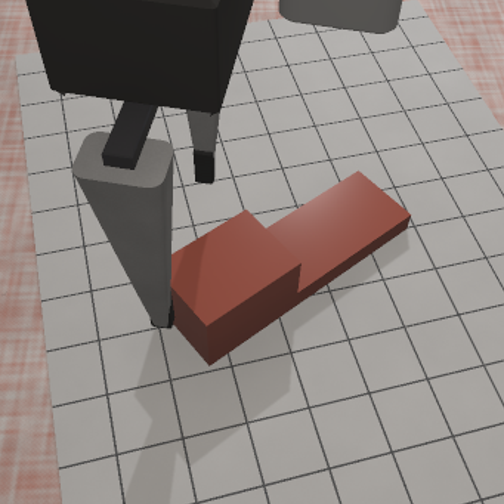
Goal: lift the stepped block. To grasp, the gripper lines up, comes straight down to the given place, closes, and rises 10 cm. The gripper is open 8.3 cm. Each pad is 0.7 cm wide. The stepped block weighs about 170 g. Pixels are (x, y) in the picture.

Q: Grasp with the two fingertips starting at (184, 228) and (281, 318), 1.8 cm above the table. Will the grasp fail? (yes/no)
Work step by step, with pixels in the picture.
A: Way in: clear.
The fingers overlap it by 2.5 cm from their tips.
Width at the pads: 4.7 cm
Once gripped, the pads press on it about 5° from head-on.
Weight: about 170 g
Center of mass: (263, 268), 1.6 cm horizontally from the middle of where it's gripped
The pads can hold that.
Answer: no
